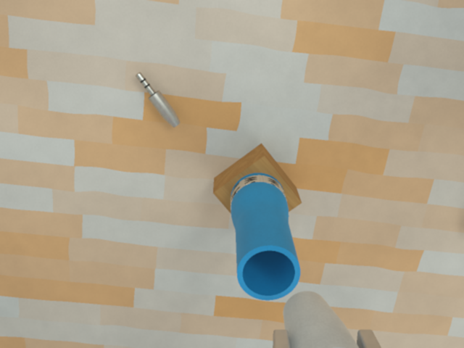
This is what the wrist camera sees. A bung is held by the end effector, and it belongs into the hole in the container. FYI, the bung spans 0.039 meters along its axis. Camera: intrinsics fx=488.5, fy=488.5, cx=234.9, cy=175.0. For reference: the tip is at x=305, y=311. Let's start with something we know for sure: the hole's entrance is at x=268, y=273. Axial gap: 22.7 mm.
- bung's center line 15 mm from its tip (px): x=315, y=334
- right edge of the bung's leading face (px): x=326, y=306
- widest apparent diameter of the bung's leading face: 45 px
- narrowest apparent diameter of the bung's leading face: 39 px
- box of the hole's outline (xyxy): [242, 250, 294, 295]
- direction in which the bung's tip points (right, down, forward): [-0.08, -0.25, 0.96]
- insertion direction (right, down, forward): [-0.02, -0.36, 0.93]
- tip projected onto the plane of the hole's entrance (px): x=296, y=277
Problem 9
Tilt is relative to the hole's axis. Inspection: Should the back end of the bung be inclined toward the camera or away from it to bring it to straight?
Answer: The back end should be inclined 5° away from the camera.
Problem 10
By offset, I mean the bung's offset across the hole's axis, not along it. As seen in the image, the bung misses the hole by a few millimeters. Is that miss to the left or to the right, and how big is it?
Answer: To the right, 11.1 mm
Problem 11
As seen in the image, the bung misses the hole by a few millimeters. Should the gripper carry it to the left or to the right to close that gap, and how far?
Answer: To the left, 11.1 mm
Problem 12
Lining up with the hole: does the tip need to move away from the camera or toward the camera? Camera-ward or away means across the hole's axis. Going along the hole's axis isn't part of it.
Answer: toward
